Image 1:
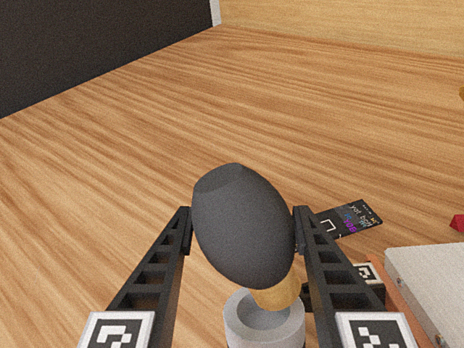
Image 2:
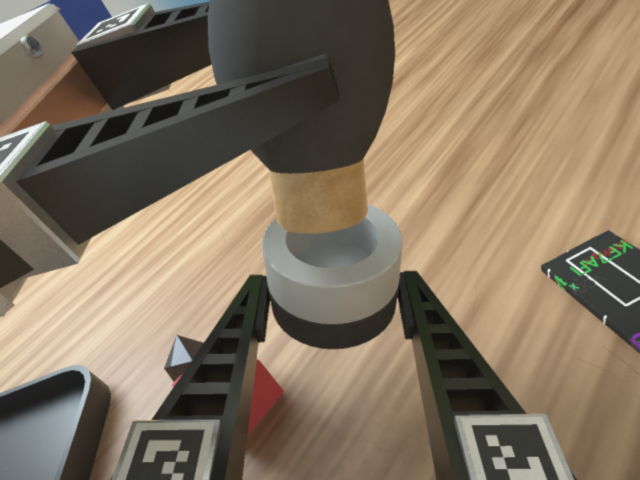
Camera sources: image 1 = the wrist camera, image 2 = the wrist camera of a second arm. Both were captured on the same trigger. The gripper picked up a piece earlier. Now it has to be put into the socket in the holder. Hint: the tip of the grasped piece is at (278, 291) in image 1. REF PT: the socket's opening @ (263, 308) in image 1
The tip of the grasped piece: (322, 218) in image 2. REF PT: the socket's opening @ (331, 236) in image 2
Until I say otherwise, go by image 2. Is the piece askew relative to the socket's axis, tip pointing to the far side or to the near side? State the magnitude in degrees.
Near side, 19.1°

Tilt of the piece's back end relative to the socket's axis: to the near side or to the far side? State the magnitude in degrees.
Far side, 19.1°

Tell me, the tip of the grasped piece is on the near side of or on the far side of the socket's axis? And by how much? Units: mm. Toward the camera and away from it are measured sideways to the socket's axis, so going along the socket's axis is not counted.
Near side, 7 mm

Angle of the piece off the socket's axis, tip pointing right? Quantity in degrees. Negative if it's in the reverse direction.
4.5

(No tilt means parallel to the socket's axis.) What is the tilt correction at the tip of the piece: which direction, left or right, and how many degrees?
Left, 4.5°

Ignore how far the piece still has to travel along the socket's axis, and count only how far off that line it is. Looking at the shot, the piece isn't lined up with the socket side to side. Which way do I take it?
Right

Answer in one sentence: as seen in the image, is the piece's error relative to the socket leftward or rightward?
Its error is leftward.
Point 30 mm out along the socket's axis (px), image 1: (258, 251)
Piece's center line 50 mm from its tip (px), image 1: (227, 196)
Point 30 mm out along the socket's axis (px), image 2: (329, 126)
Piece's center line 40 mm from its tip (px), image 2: (299, 26)
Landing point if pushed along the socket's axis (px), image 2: (324, 254)
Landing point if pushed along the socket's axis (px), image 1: (279, 311)
